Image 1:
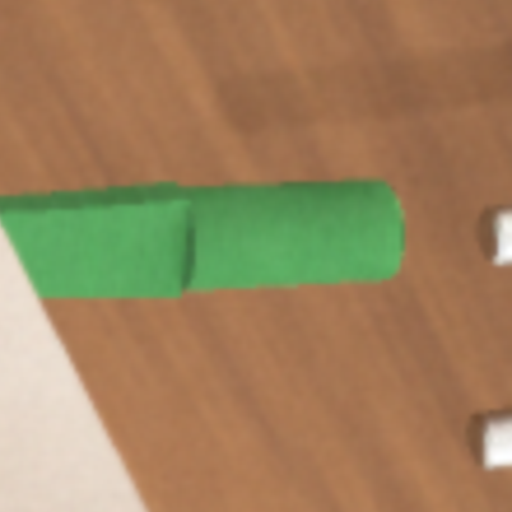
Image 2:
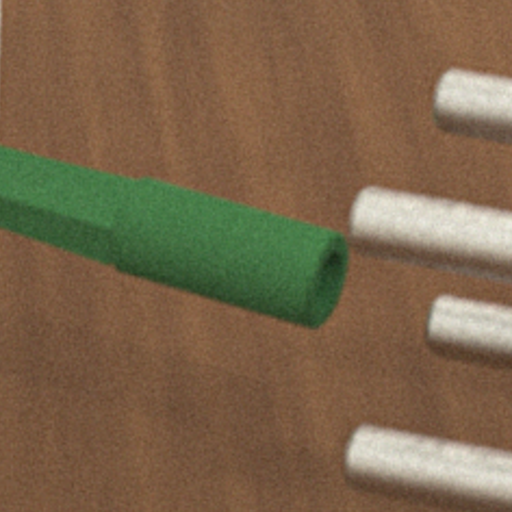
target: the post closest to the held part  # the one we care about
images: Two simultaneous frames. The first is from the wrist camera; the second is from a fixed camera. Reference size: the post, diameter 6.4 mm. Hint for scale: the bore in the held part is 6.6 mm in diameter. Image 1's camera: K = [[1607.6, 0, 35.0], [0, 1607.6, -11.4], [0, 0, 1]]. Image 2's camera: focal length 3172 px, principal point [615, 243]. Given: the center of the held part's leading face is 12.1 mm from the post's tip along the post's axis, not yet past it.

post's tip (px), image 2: [431, 324]
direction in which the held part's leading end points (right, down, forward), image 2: [0.93, 0.26, -0.26]
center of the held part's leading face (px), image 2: [328, 281]
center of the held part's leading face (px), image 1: [383, 229]
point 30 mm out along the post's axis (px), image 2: [154, 272]
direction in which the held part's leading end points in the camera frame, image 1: [0.97, -0.01, 0.24]
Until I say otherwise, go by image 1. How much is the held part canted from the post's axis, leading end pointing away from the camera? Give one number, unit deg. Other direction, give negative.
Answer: 5
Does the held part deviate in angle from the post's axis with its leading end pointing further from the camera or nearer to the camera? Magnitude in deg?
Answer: 5° further
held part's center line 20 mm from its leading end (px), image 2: [155, 231]
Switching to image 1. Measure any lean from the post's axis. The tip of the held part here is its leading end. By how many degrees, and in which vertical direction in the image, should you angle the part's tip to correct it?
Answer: 4° up
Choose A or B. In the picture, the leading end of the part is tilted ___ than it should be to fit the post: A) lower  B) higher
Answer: A
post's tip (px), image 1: [487, 237]
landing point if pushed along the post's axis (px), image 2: [441, 302]
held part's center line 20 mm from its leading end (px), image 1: [201, 237]
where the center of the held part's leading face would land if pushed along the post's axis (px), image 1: [492, 214]
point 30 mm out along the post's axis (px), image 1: [215, 274]
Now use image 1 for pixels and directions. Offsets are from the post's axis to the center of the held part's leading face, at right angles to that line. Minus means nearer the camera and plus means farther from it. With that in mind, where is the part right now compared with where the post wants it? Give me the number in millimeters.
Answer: -2.3 mm
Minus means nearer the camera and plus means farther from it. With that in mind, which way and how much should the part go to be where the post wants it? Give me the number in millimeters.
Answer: +2.3 mm
